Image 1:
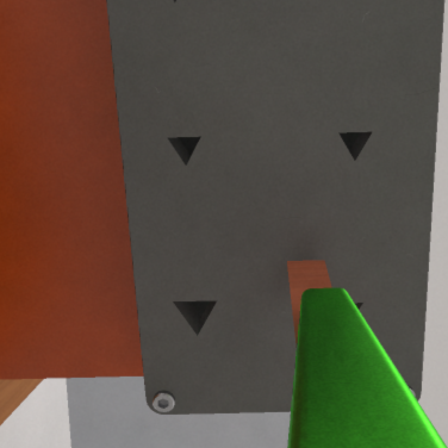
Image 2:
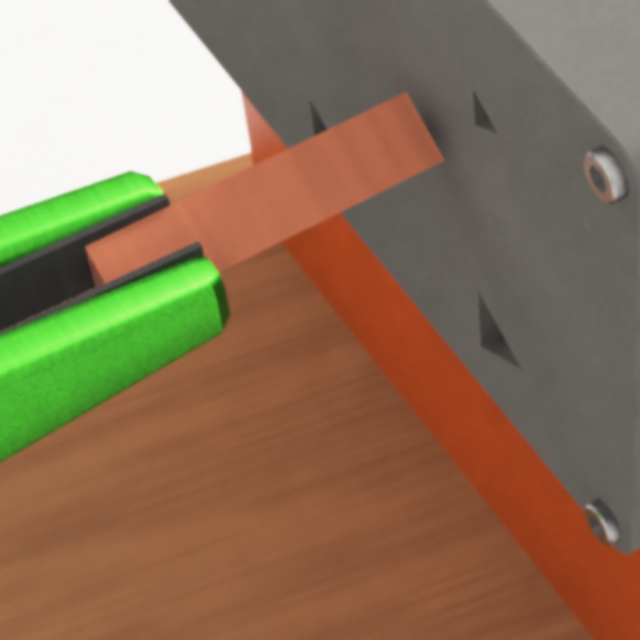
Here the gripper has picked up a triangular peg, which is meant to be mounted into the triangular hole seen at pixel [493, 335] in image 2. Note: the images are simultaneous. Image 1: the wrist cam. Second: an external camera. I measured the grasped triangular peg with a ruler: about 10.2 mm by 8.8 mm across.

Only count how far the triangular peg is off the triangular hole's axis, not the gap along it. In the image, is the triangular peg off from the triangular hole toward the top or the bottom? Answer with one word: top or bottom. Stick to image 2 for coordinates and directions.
top
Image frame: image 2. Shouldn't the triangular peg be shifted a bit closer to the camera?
No
